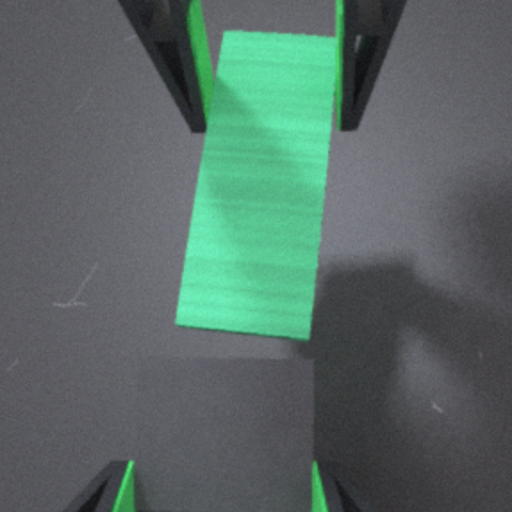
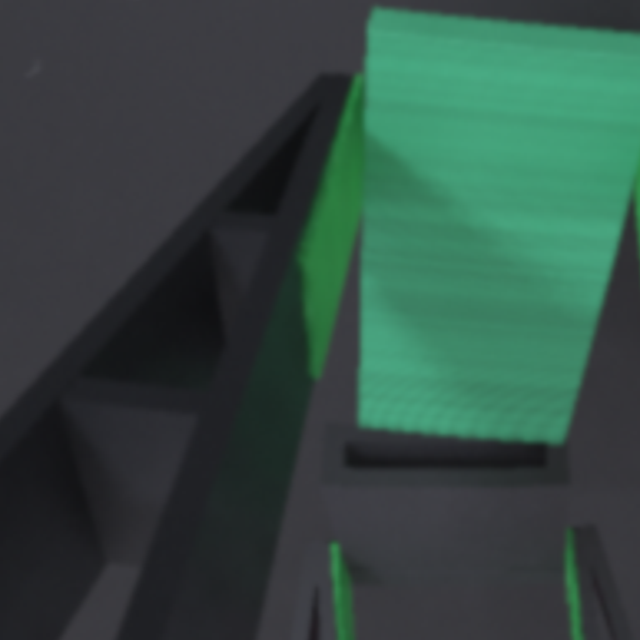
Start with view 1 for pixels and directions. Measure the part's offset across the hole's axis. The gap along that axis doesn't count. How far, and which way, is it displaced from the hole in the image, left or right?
3 mm right

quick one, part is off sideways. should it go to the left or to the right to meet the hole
to the left

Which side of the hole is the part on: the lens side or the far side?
the far side

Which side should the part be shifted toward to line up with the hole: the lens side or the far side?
the lens side

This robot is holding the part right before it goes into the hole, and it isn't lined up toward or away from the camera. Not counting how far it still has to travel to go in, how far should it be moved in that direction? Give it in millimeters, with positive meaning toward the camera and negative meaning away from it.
+1 mm

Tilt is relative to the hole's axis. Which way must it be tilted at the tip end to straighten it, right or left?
right

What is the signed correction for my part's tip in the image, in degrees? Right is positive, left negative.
6°

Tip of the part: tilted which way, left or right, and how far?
6° to the left
